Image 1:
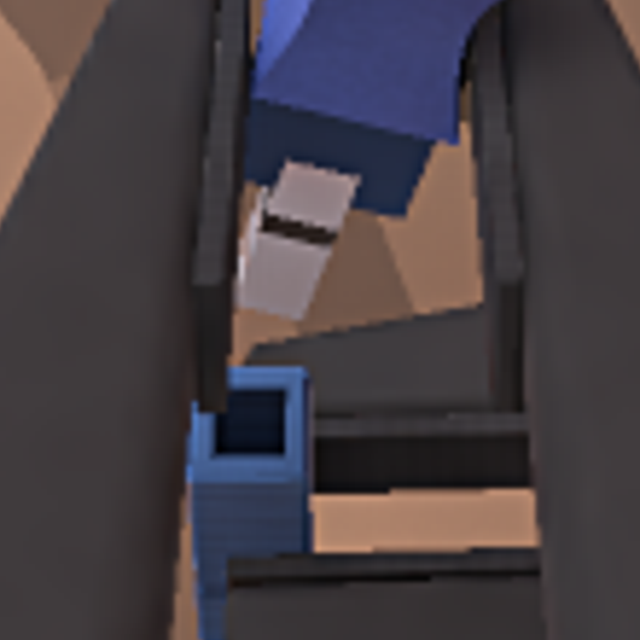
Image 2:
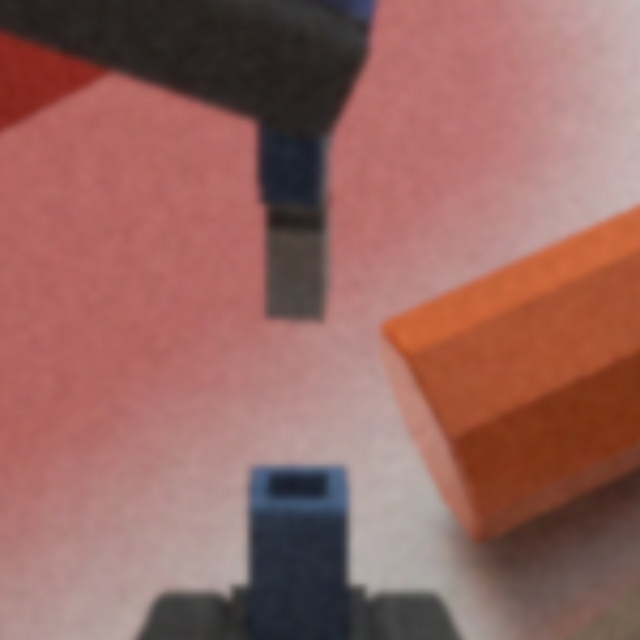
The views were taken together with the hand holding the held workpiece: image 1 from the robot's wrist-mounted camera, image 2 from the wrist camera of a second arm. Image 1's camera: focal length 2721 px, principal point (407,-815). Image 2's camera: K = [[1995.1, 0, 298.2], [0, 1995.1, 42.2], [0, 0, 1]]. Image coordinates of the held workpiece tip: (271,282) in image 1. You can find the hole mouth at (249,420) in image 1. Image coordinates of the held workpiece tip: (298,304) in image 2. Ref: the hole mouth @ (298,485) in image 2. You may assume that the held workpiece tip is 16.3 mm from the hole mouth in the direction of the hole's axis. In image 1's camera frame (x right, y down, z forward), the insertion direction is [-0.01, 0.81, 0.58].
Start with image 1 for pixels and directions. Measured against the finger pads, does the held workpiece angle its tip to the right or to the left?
Left
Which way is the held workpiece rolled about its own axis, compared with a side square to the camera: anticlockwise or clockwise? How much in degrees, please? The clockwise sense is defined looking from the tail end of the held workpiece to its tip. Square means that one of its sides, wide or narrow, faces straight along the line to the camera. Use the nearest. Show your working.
Across its tip, its midline runs from (236,273) to (305,290)
Square to the camera, that would run from (238,267) to (304,296)
So it's rolled about 11° anticlockwise
So: 11 degrees anticlockwise
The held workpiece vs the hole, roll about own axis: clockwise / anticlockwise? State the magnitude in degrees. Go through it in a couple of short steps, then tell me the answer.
Across its tip, its midline runs from (236,273) to (305,290)
Matched to the hole, that would run from (236,277) to (306,286)
So it's rolled about 7° clockwise
So: 7 degrees clockwise
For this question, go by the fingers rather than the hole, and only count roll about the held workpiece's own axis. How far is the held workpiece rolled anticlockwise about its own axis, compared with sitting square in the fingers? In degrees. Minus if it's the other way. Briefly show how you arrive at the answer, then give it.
Across its tip, its midline runs from (236,273) to (305,290)
Square in the fingers, that would run from (236,277) to (306,286)
So it's rolled about 7° clockwise
So: -7
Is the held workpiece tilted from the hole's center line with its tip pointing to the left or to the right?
Left
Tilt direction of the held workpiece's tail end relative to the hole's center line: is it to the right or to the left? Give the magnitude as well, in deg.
14 degrees right
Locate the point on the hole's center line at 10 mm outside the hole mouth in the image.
(245,337)
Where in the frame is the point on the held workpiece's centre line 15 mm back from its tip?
(324,144)
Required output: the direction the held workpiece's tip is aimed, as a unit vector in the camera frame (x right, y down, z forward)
[-0.25, 0.79, 0.56]
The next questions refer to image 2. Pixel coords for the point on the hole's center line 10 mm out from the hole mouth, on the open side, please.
(298,370)
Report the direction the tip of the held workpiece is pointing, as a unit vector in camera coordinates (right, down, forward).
[0.00, 0.88, 0.48]
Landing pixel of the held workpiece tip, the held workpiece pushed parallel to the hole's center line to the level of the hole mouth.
(298,495)
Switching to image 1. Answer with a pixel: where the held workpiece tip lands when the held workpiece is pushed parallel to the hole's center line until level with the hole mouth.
(275,420)
